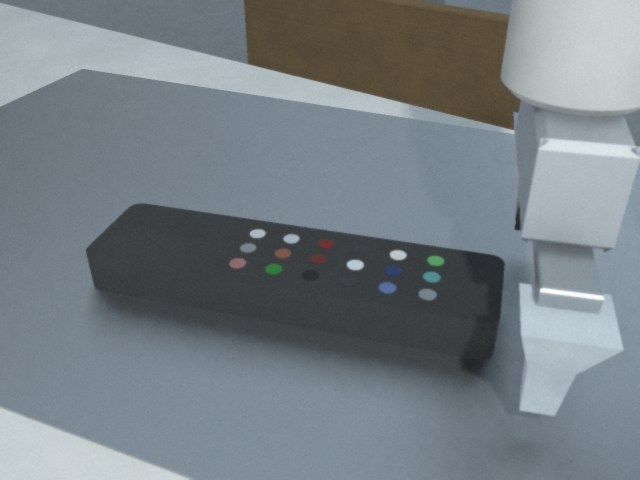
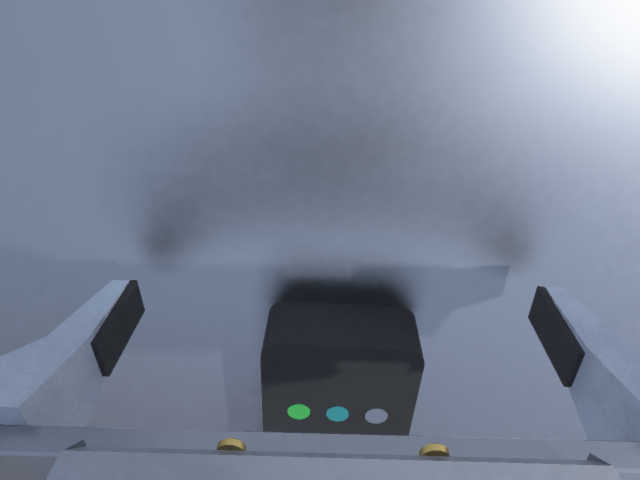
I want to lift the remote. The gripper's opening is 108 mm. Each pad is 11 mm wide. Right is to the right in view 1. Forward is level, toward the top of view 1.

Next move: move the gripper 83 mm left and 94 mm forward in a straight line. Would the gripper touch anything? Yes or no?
Yes
